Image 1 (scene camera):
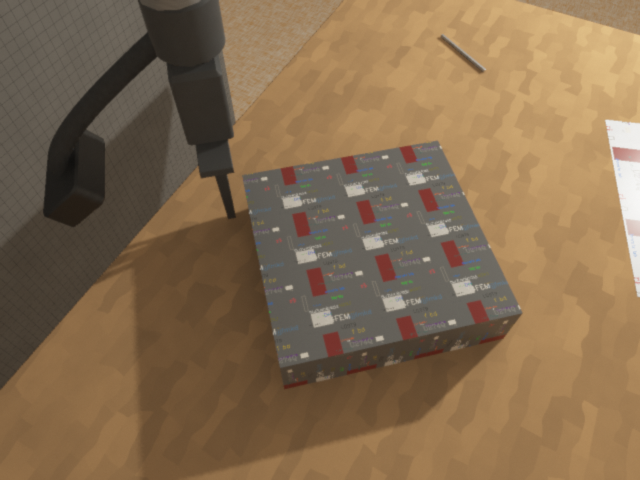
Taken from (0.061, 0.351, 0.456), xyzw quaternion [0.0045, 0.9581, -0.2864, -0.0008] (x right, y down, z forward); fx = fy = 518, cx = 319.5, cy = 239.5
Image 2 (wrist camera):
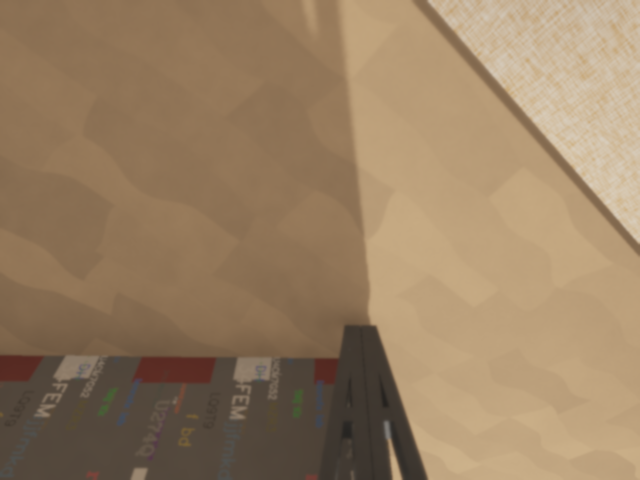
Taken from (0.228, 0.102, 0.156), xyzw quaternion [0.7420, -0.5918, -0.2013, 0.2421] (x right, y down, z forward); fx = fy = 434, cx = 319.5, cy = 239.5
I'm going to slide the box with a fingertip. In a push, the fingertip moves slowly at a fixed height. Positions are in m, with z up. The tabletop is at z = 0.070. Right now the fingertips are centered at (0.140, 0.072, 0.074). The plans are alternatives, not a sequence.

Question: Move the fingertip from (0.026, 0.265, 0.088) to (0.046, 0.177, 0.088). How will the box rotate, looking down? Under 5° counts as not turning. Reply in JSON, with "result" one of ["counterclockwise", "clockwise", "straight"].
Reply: {"result": "clockwise"}

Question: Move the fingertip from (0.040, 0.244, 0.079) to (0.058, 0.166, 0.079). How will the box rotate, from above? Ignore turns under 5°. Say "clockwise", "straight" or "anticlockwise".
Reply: clockwise

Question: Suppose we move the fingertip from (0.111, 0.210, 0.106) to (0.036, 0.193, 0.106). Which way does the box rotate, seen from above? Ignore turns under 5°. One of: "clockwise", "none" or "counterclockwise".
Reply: counterclockwise
